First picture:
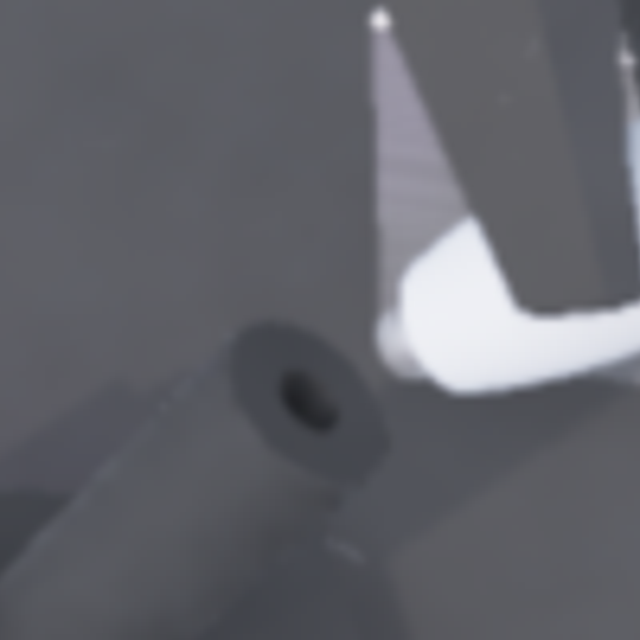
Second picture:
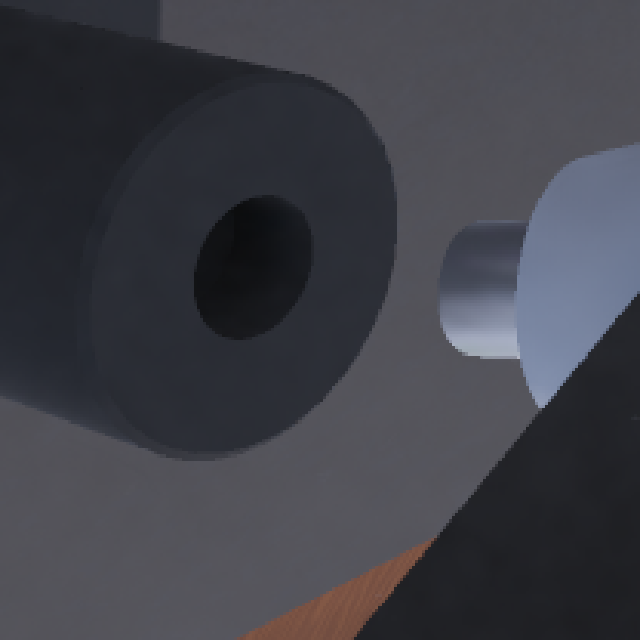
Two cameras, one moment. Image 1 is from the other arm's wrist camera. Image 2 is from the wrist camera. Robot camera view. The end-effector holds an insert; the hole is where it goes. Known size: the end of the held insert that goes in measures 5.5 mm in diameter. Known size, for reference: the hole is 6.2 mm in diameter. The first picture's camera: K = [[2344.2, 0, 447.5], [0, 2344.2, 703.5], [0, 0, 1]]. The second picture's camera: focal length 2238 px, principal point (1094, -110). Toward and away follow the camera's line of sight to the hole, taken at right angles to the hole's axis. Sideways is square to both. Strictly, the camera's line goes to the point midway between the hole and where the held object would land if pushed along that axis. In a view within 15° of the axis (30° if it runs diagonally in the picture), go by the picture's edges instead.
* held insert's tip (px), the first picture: (400, 347)
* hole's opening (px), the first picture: (308, 400)
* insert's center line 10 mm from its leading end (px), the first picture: (494, 304)
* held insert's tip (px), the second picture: (473, 287)
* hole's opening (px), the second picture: (254, 267)
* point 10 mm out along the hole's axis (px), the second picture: (422, 317)
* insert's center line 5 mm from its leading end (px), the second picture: (582, 290)
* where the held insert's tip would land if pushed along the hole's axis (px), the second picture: (292, 235)
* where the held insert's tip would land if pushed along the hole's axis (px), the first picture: (324, 420)
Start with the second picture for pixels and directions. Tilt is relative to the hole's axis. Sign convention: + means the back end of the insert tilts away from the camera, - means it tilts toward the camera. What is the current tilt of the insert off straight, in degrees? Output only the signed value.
+10
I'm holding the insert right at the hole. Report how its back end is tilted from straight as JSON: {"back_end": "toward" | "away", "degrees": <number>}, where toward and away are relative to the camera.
{"back_end": "away", "degrees": 10}
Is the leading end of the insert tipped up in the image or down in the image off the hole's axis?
down
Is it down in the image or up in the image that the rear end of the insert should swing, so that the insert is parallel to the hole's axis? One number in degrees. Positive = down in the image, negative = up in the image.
12
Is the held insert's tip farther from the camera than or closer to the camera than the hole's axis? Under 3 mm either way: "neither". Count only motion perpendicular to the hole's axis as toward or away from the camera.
neither
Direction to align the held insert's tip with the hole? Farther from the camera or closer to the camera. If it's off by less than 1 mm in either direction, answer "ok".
closer
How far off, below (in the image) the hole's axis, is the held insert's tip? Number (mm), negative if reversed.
-1.7
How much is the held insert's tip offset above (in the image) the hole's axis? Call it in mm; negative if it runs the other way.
1.7
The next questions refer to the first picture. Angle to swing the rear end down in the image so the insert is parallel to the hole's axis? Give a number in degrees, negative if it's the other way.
-15
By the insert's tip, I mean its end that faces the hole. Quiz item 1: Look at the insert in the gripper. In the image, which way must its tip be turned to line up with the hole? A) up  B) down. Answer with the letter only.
B
